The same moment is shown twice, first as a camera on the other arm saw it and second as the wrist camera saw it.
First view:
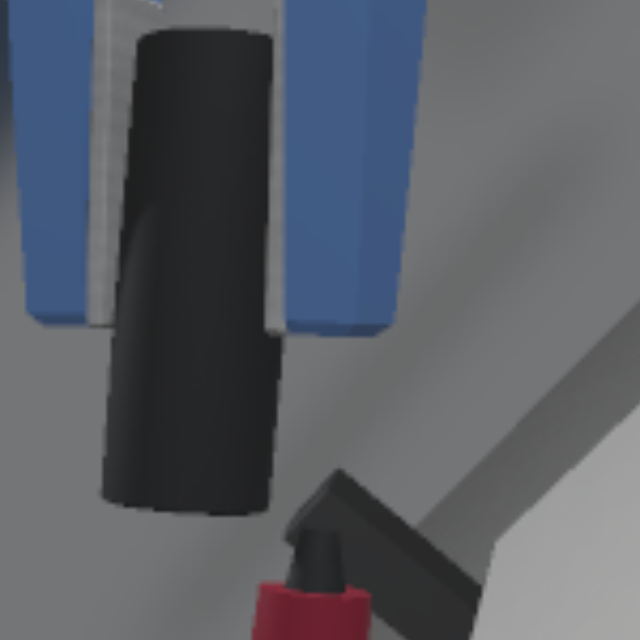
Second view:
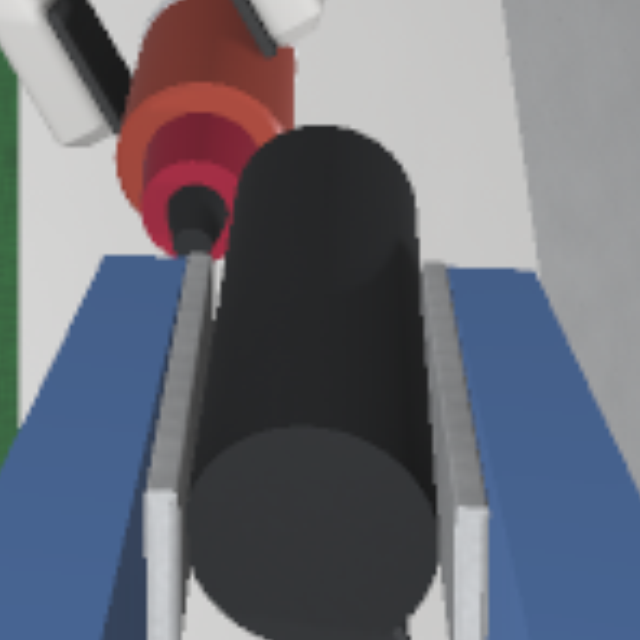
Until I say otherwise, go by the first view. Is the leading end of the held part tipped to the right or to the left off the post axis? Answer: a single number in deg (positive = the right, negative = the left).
0

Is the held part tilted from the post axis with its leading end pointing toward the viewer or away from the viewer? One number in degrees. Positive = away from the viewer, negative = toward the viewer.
3

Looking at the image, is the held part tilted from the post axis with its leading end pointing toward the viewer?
No

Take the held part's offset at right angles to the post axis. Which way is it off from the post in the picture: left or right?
Left

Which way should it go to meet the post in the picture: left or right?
Right

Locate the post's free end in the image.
[320, 528]

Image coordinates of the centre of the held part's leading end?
[184, 504]

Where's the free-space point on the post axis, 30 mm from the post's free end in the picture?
[343, 235]

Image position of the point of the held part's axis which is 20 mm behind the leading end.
[200, 307]

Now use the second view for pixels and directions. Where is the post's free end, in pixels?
[192, 245]

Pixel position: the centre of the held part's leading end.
[324, 207]

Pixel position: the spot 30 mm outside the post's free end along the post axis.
[165, 449]

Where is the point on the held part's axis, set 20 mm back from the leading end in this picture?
[319, 322]

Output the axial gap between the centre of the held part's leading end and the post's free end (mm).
1.4 mm

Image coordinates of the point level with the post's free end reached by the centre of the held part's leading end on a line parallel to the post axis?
[324, 199]

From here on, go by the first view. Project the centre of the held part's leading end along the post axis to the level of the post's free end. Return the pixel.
[183, 517]

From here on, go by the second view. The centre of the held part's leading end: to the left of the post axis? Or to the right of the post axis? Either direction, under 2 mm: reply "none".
Right

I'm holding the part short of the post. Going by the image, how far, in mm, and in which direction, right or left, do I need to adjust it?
12.4 mm, left
